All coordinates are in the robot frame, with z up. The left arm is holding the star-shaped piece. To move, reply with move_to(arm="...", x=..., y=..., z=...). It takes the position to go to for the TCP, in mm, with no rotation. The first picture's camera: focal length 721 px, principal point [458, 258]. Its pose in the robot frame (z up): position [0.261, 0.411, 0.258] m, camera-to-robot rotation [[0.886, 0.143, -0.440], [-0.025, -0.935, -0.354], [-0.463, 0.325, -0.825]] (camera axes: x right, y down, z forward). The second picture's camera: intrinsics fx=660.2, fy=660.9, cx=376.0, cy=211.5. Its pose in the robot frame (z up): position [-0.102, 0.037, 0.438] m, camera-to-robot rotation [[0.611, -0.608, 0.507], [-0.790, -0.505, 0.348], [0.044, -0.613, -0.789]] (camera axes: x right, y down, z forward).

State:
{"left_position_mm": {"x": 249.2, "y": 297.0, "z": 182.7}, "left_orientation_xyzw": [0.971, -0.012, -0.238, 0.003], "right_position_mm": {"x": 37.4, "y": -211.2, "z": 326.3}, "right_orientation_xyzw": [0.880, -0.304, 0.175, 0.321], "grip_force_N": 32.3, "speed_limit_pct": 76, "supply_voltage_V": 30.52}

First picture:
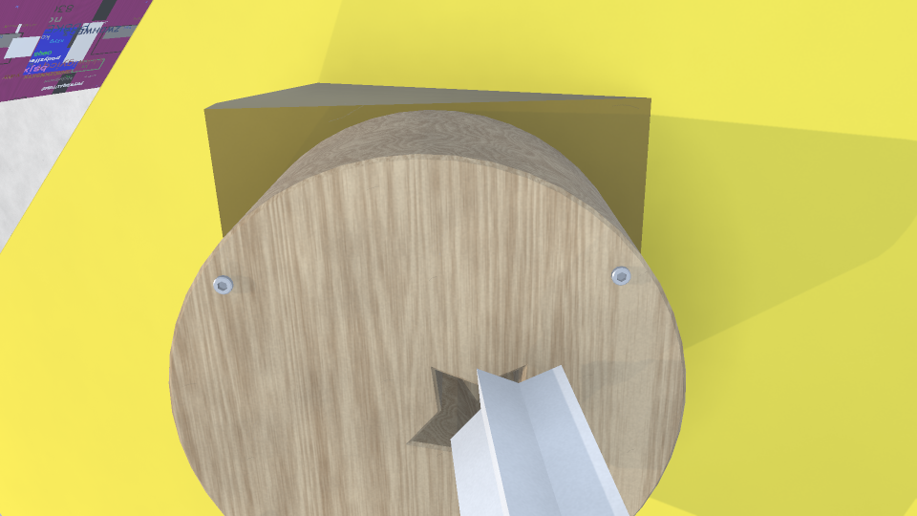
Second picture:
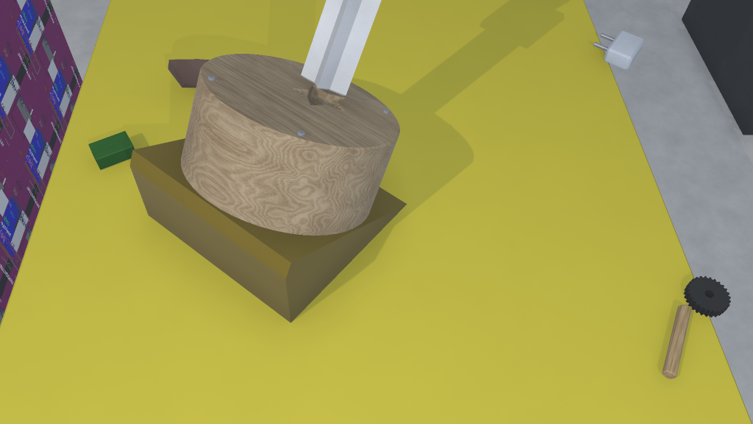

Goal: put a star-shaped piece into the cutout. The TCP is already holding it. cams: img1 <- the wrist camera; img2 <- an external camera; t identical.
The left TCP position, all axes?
{"x": 249.2, "y": 297.0, "z": 182.7}
